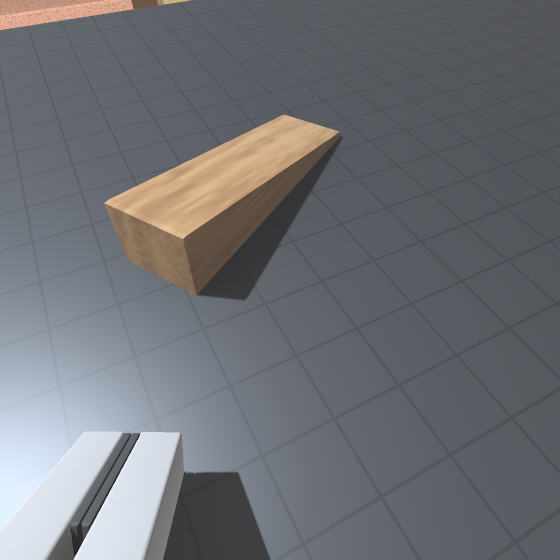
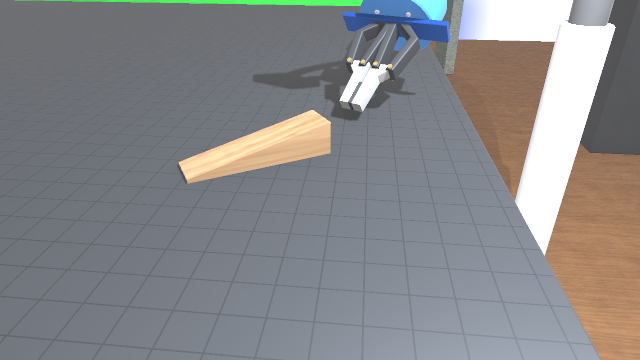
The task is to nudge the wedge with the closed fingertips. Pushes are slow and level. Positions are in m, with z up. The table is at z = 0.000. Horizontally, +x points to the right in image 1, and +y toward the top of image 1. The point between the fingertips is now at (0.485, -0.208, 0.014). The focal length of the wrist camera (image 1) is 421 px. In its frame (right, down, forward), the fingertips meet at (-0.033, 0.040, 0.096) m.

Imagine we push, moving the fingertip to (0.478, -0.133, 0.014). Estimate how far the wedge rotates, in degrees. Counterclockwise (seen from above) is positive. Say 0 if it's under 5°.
-6

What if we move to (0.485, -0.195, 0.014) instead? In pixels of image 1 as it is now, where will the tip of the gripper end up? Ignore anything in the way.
(145, 400)

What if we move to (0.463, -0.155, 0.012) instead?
(104, 280)
